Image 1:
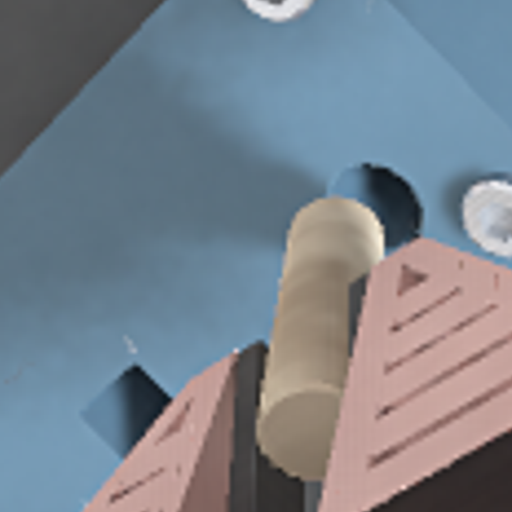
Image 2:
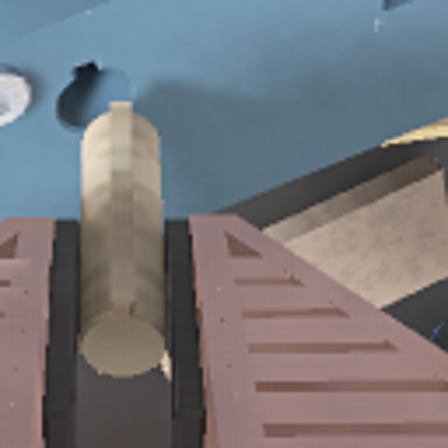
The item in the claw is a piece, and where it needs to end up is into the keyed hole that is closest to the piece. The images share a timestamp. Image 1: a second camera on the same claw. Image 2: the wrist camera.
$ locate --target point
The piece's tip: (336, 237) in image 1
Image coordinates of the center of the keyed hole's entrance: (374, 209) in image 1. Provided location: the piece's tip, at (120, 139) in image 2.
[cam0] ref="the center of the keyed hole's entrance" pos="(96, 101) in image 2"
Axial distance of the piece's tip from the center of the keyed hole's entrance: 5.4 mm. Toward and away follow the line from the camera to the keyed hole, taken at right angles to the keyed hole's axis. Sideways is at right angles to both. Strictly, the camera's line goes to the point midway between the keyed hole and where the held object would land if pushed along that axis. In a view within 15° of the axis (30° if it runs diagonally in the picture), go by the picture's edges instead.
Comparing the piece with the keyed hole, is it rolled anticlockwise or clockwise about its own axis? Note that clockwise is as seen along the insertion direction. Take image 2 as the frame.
Clockwise
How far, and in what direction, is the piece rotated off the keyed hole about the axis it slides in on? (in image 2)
12 degrees clockwise
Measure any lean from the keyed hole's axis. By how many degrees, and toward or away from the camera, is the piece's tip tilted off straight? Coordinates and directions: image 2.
14 degrees, away from the camera.
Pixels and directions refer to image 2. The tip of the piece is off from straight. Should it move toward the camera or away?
toward
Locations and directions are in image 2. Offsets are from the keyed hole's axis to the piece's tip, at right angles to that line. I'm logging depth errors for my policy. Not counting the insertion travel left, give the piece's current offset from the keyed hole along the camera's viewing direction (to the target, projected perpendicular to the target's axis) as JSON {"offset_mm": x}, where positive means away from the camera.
{"offset_mm": 0.9}
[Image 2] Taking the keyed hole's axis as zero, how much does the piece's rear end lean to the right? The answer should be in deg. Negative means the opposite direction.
-15
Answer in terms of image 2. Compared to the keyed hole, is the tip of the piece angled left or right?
Right.
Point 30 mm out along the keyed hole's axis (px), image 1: (210, 413)
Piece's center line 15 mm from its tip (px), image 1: (325, 330)
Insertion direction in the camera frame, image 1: [0.42, -0.42, 0.81]
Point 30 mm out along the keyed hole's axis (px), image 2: (206, 322)
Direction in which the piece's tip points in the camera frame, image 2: [0.01, -0.54, 0.84]
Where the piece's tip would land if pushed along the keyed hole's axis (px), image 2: (103, 104)
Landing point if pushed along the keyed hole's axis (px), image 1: (362, 206)
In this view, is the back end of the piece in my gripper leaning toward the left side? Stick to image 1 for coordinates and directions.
No
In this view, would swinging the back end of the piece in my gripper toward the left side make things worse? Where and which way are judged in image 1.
No
